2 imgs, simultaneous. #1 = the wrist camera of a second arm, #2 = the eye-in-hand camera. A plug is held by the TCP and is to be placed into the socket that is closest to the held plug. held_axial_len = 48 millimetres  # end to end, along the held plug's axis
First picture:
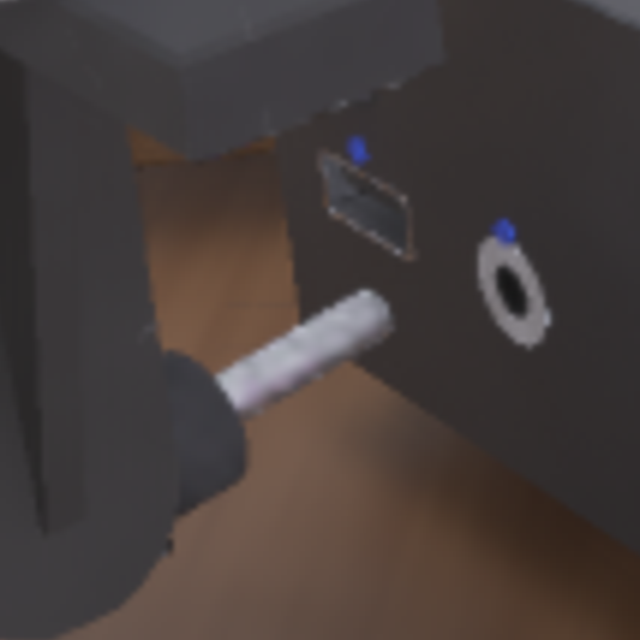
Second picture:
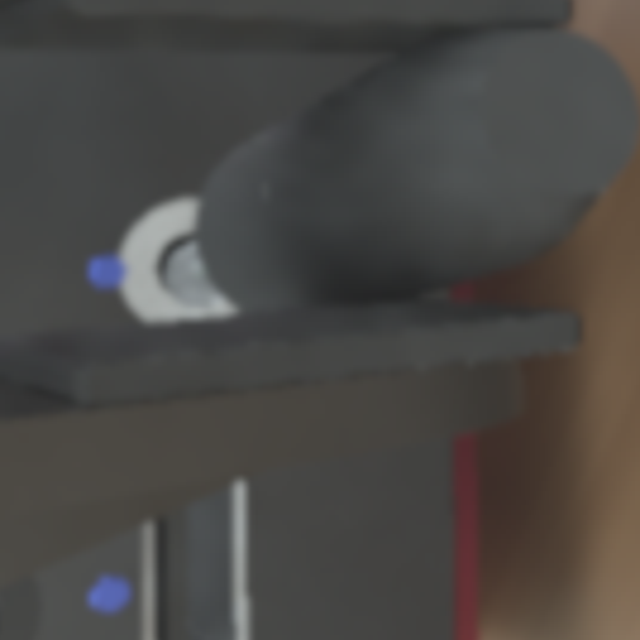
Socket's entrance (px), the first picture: (512, 291)
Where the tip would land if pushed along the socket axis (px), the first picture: (509, 258)
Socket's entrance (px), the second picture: (192, 265)
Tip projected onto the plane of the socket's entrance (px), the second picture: (145, 268)

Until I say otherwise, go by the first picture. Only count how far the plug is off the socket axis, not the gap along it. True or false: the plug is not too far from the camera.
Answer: True

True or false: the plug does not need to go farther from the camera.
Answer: False

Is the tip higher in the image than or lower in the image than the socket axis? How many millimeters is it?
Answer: 2 mm higher

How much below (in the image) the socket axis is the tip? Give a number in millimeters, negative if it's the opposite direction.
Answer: -2
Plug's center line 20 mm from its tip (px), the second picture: (317, 223)

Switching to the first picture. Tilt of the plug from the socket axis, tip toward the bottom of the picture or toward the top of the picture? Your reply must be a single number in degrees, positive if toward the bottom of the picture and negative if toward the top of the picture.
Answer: -7

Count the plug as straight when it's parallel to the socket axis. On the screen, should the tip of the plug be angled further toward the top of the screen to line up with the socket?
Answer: No
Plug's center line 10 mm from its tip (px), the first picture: (279, 370)
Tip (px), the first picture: (378, 311)

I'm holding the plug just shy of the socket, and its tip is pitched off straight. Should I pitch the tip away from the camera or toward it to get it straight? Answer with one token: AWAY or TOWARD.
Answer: TOWARD

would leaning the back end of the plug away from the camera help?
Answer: yes
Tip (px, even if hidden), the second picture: (197, 277)
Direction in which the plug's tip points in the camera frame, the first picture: [0.71, -0.40, 0.59]
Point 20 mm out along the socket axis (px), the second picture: (290, 280)
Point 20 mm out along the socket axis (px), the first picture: (290, 382)
